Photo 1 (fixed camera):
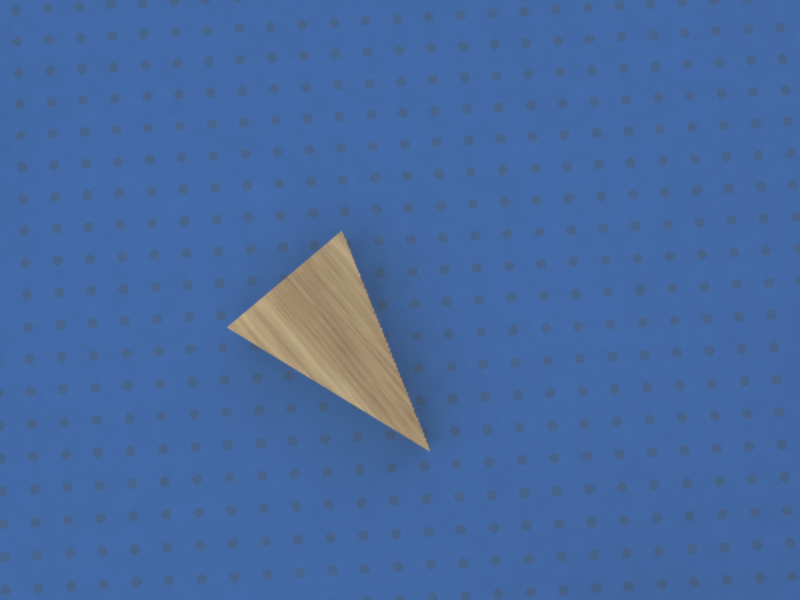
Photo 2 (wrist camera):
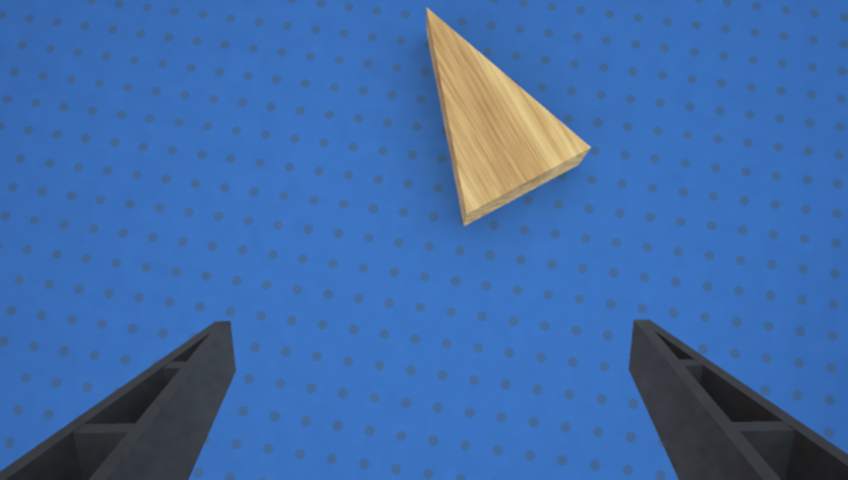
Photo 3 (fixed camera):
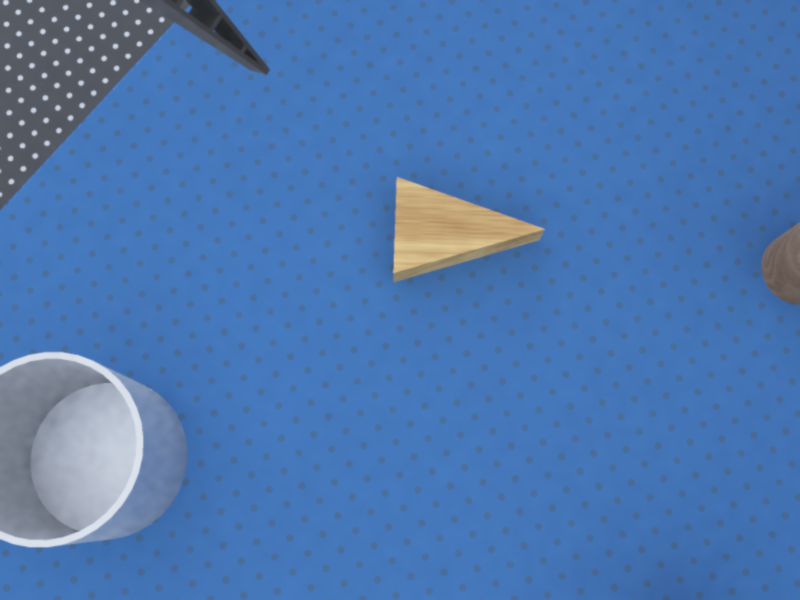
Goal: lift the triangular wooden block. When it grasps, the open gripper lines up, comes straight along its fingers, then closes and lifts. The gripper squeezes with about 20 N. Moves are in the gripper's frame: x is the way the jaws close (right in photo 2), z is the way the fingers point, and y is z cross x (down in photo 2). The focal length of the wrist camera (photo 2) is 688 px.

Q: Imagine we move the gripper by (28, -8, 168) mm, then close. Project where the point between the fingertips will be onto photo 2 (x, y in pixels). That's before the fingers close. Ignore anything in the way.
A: (496, 137)

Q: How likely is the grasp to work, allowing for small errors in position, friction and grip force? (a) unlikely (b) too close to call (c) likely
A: c
